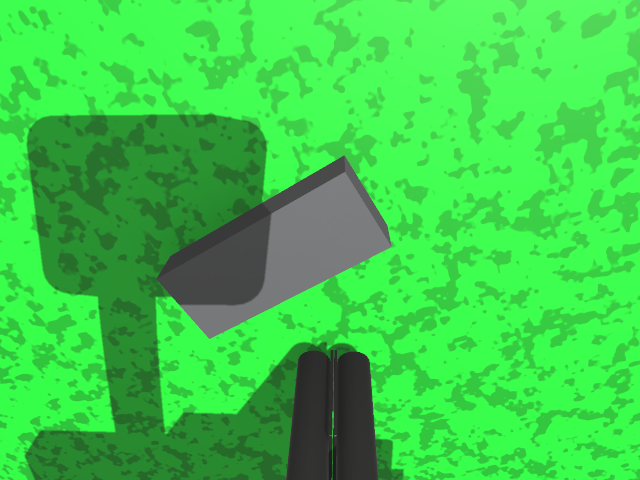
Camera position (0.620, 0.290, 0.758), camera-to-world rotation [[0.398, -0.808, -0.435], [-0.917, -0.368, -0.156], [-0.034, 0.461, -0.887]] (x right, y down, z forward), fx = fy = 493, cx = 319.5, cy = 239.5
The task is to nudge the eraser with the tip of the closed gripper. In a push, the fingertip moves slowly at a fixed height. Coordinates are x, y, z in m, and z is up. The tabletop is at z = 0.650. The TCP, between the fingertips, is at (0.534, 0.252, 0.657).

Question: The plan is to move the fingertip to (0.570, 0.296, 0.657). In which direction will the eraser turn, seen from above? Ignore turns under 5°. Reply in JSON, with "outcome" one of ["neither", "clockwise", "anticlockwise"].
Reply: {"outcome": "clockwise"}

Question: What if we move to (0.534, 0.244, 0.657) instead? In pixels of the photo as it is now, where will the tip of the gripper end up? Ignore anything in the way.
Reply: (359, 385)

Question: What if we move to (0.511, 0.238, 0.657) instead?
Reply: (344, 445)
